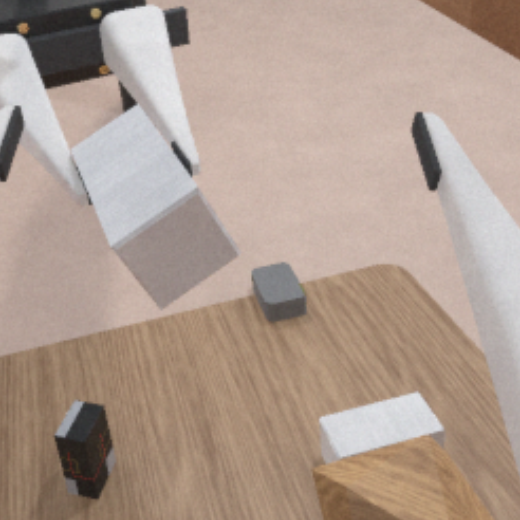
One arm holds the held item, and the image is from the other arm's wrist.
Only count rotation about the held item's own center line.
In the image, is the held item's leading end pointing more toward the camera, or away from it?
Toward

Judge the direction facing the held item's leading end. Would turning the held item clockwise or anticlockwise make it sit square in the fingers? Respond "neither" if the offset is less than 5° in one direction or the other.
Clockwise
